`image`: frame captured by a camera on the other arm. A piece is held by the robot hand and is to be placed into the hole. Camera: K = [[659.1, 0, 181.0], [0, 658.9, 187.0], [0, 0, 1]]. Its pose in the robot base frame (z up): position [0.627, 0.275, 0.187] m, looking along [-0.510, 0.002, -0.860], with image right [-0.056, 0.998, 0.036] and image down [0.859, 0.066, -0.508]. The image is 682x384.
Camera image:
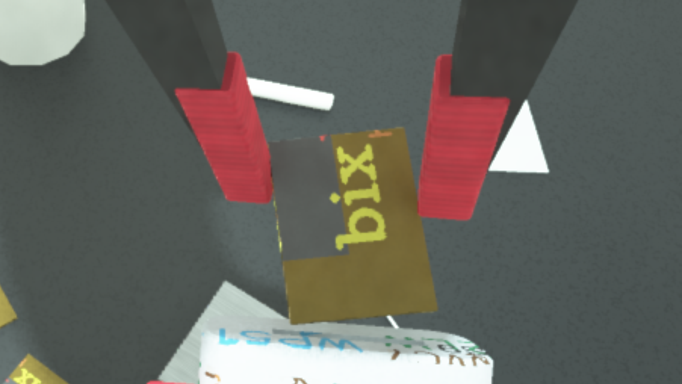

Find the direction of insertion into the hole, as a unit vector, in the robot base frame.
[0.84, 0.00, -0.54]
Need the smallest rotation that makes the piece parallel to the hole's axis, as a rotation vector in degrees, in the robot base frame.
[-5, 17, -8]
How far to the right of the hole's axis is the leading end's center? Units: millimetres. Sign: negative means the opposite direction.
2.1
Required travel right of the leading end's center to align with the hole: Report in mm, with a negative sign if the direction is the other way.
-2.1
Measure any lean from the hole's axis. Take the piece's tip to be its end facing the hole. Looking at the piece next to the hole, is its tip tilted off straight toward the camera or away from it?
Its tip is tilted off toward the camera.
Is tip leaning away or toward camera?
toward
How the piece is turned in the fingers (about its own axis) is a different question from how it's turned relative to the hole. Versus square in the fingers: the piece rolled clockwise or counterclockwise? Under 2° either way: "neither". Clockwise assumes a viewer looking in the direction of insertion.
counterclockwise
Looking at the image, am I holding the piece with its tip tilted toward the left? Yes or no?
No
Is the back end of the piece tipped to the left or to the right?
left
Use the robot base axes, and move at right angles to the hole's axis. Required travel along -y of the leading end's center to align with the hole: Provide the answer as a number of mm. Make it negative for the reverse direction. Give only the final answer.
2.1
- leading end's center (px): (363, 318)
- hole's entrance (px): (348, 337)
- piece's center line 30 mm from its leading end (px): (336, 146)
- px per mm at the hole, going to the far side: 1.4
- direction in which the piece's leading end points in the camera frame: [0.09, 0.96, -0.25]
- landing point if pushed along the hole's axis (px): (361, 338)
